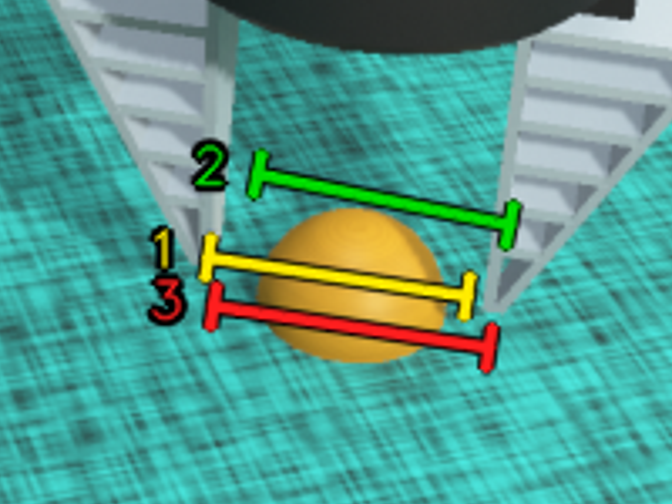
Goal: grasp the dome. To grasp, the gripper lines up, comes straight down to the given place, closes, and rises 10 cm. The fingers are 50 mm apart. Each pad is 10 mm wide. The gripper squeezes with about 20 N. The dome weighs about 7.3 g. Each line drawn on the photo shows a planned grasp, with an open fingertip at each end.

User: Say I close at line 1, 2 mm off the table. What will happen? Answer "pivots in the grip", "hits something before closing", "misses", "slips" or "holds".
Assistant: holds
